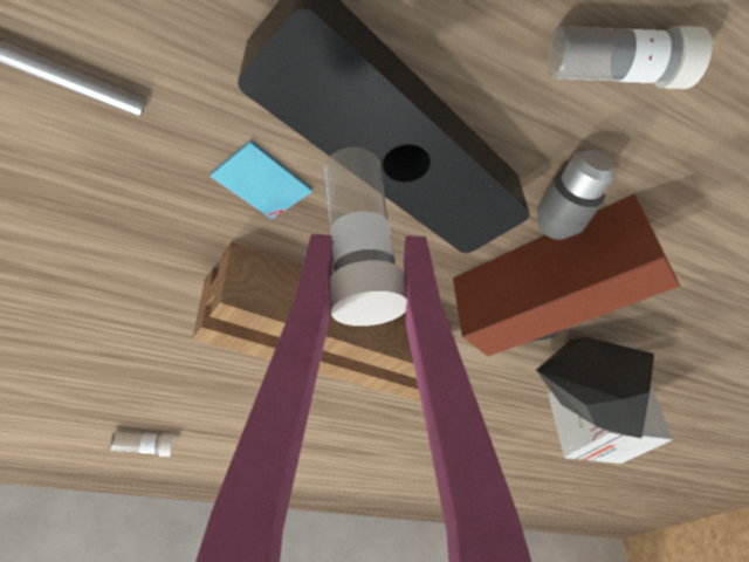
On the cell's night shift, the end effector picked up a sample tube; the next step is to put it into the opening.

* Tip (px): (351, 164)
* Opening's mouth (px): (406, 163)
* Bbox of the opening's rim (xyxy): [382, 144, 430, 182]
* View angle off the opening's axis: 40 deg
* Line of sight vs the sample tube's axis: 49 deg
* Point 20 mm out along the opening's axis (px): (411, 205)
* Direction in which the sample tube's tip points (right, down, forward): [-0.12, -0.87, 0.48]
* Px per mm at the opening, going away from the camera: 2.3
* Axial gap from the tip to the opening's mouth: 28.2 mm
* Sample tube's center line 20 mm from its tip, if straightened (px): (352, 218)
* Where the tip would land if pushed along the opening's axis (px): (351, 102)
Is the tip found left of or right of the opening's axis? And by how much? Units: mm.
Left, 16.4 mm
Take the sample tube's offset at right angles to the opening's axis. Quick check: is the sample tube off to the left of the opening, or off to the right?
It's off to the left.
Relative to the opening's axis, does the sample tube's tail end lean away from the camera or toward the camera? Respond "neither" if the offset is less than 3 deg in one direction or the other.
Away
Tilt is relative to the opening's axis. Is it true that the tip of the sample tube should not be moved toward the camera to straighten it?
Yes
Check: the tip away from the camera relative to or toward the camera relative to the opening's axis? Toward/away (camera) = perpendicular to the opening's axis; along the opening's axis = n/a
Toward
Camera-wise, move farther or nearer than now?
Farther
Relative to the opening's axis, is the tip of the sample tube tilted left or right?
Left
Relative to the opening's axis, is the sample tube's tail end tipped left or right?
Right
